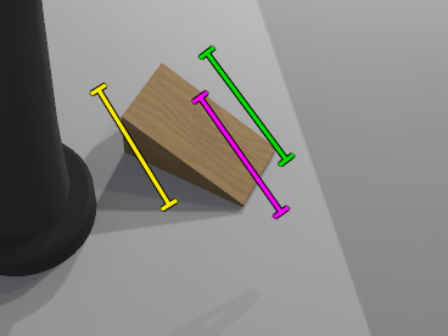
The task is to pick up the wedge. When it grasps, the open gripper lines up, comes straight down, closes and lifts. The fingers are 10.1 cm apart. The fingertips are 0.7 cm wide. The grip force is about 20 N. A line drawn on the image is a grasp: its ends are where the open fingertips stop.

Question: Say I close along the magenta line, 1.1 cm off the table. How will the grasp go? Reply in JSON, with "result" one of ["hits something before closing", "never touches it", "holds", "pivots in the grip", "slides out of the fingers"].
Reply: {"result": "slides out of the fingers"}
